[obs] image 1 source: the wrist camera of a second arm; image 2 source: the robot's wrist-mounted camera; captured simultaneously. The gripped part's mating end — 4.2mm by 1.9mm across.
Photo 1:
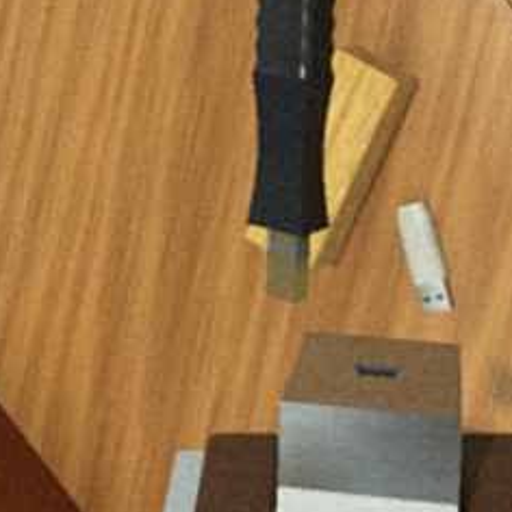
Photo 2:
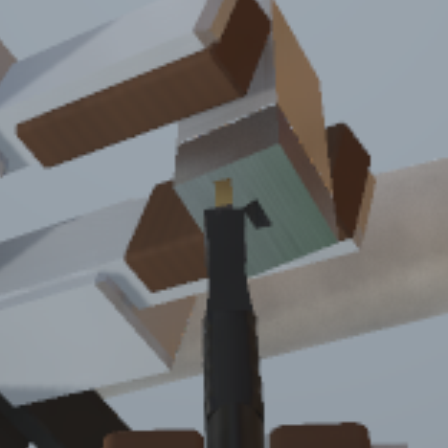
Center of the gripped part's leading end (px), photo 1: [285, 296]
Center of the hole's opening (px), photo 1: [377, 370]
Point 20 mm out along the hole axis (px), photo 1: [384, 169]
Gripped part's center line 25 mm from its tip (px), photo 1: [294, 43]
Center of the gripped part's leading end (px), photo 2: [223, 192]
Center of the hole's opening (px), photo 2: [256, 215]
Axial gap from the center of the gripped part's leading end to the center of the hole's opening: 6 mm
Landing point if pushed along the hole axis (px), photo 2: [223, 157]
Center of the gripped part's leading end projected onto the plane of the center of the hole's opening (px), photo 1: [283, 360]
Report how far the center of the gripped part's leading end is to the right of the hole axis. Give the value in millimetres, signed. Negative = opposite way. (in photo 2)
-4
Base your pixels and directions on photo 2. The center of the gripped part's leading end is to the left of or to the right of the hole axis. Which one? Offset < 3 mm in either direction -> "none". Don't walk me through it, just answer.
Left
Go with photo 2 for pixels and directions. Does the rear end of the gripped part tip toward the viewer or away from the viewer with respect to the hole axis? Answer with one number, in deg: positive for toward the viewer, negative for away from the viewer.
1
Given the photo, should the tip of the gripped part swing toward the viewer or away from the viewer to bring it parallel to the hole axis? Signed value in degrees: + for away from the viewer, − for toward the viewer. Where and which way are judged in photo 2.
-1
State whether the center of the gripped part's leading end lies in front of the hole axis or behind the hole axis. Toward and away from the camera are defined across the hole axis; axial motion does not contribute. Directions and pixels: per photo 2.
In front
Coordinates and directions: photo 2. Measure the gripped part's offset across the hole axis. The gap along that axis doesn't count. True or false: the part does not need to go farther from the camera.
False
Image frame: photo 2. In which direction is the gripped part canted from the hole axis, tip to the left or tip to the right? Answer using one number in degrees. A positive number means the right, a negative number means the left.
-2
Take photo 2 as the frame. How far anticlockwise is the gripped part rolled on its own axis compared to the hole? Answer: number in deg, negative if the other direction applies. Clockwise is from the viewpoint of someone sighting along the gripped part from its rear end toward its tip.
-26
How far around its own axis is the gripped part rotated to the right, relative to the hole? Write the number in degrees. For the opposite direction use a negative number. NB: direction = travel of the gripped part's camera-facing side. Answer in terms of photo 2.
26
